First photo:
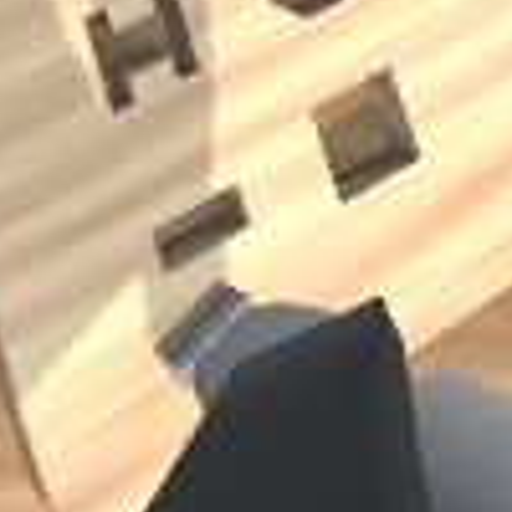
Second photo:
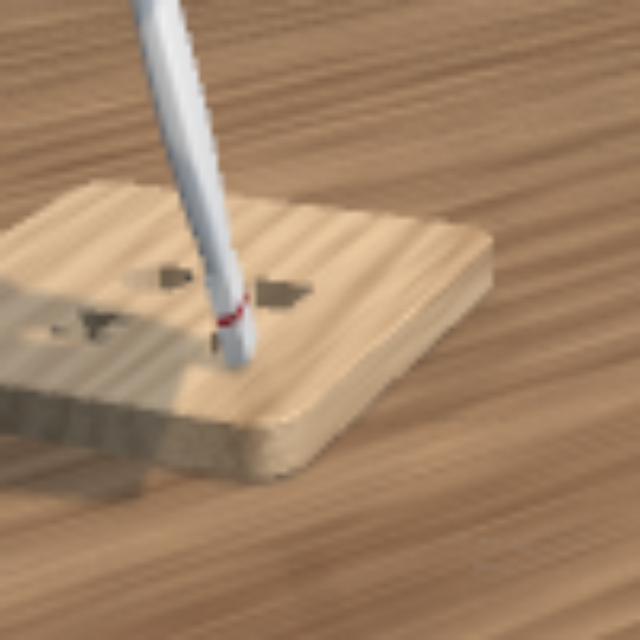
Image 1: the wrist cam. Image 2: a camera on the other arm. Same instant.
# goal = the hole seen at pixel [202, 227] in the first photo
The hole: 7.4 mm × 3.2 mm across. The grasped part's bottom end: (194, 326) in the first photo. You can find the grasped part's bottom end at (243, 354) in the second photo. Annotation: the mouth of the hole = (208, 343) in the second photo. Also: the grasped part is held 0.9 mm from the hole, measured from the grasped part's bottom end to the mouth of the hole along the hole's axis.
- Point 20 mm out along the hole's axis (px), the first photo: (306, 295)
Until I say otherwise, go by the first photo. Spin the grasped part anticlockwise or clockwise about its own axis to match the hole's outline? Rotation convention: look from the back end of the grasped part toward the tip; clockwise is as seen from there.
Clockwise
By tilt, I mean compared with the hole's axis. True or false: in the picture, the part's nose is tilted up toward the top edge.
False
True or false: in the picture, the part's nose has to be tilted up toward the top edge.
True
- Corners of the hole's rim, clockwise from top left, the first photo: (152, 231), (237, 183), (251, 224), (165, 273)
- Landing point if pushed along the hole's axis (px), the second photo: (243, 362)
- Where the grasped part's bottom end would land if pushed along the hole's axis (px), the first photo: (190, 323)
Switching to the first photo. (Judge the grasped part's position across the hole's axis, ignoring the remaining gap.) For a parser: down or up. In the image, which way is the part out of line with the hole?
down
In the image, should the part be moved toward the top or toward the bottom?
Top
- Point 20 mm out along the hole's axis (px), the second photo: (198, 165)
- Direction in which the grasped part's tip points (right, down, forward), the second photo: [0.19, 0.91, 0.36]
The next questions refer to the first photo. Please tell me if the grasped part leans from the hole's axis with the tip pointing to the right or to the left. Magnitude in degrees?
7.3 degrees right
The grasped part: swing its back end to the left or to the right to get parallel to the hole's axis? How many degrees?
7.3 degrees right
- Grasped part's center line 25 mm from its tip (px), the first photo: (283, 382)
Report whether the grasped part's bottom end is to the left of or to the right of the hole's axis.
Left
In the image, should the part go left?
No
